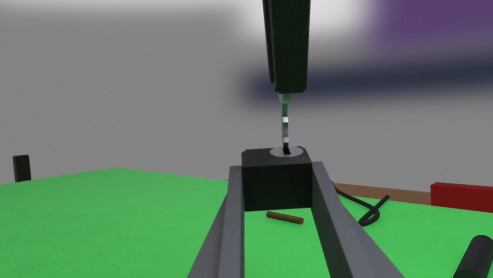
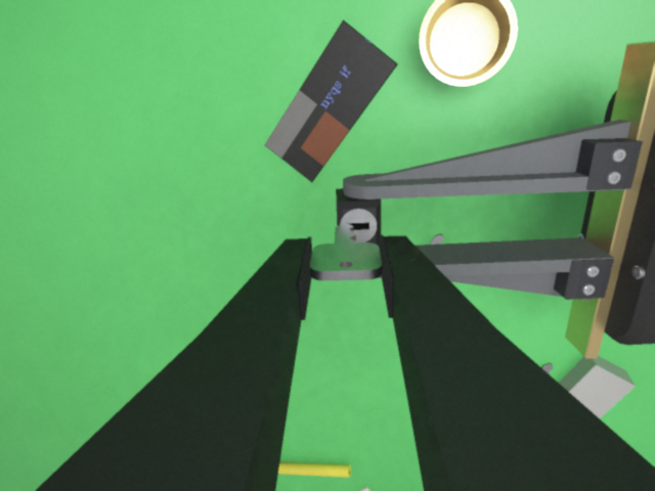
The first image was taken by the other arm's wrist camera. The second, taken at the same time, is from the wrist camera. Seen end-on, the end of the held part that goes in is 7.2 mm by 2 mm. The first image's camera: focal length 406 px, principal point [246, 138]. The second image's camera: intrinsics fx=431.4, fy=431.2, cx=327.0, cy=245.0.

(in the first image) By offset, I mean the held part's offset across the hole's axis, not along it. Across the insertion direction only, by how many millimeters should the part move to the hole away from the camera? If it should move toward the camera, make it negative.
-5 mm
